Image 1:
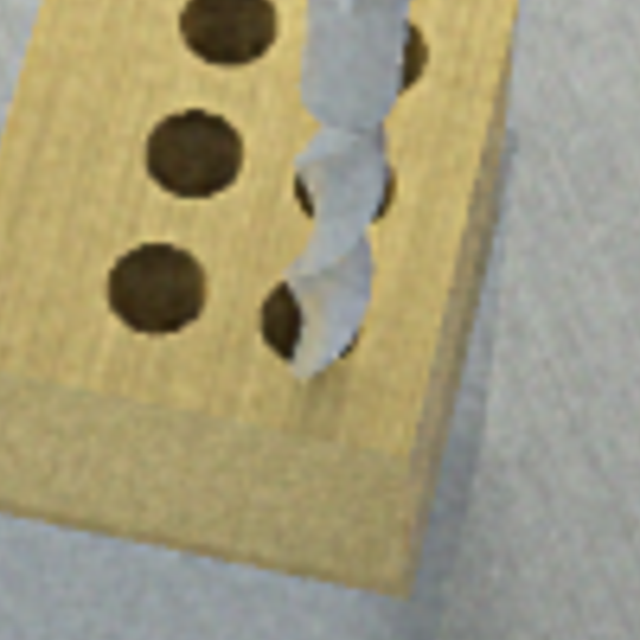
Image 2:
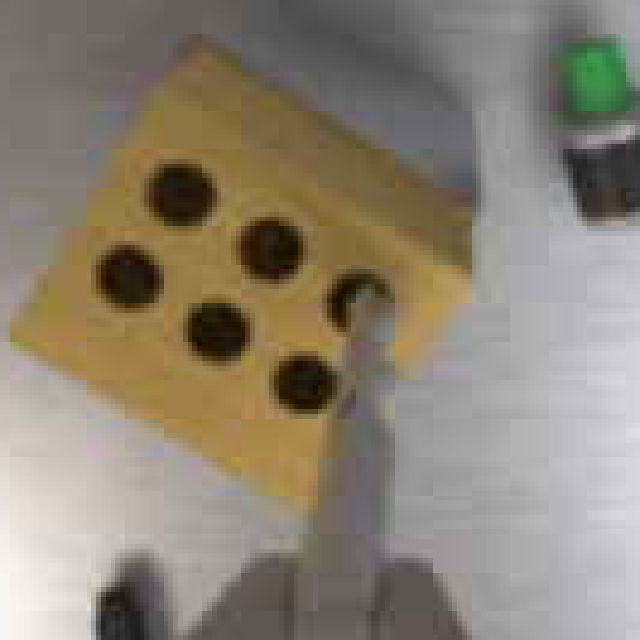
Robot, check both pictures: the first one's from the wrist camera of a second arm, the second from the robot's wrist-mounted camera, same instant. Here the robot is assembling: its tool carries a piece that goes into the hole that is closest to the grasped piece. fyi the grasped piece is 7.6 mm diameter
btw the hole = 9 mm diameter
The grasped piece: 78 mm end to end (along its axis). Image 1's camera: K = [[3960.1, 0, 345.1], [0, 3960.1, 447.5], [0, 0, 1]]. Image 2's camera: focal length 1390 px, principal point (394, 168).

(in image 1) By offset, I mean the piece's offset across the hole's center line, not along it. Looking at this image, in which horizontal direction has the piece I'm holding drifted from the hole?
To the right.
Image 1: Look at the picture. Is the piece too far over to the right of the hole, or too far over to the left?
right
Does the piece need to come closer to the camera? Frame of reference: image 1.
No.
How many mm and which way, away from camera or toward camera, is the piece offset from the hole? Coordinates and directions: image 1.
2.6 mm toward the camera.
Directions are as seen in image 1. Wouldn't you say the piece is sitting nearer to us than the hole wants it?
Yes
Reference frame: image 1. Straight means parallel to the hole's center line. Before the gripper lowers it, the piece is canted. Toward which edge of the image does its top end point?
Right
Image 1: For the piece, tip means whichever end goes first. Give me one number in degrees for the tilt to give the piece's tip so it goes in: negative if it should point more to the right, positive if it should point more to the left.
-2°
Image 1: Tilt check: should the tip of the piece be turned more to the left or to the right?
right
